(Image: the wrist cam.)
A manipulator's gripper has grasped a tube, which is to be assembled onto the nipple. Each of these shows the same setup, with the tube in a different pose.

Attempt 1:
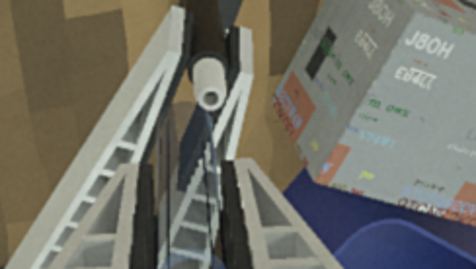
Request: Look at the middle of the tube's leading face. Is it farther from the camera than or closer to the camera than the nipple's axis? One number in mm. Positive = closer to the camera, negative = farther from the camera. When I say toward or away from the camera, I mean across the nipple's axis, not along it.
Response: -2.2

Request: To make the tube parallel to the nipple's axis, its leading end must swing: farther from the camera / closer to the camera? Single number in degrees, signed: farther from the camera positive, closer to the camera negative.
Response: 0

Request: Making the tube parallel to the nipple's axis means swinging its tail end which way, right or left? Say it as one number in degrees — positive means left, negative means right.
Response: 0
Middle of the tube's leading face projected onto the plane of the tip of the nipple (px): (184, 110)
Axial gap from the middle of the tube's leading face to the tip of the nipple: 6.2 mm

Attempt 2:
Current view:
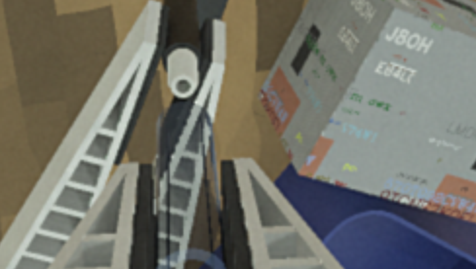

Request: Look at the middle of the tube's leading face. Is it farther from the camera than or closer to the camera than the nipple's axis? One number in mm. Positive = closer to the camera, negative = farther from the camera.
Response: 0.0

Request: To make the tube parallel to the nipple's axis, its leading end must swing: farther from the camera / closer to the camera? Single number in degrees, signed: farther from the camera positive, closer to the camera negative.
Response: 0

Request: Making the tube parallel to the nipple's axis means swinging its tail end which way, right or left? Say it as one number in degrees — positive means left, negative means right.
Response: 0
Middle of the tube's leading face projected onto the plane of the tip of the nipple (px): (183, 86)
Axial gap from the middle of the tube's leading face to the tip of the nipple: 17.1 mm

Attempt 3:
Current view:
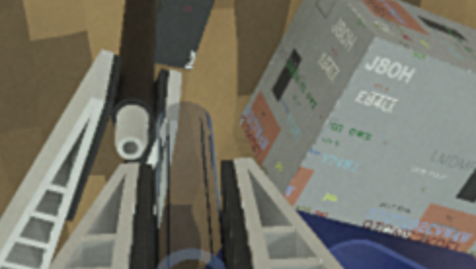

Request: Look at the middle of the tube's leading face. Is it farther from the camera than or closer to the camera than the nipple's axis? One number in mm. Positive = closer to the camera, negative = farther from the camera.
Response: 6.7

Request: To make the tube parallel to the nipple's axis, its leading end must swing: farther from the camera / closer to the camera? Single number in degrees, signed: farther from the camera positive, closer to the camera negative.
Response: 0

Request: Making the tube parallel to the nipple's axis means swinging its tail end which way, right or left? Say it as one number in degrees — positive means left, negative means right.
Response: 0
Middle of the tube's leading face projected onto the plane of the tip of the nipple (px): (184, 119)
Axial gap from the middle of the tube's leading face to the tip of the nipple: 2.4 mm

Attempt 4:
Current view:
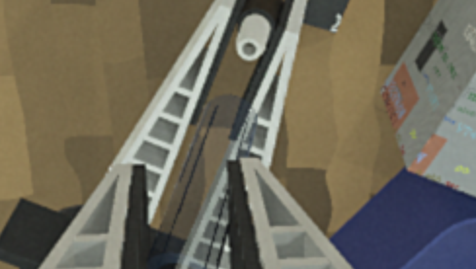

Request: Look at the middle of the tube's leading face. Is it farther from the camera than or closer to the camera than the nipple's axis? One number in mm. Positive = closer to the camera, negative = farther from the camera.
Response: -2.4

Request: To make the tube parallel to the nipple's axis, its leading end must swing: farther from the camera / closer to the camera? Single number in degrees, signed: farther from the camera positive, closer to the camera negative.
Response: 3

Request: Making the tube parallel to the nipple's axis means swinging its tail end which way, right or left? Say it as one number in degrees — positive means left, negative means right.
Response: 0
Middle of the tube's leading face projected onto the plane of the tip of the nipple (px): (248, 59)
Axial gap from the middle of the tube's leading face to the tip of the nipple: 27.8 mm
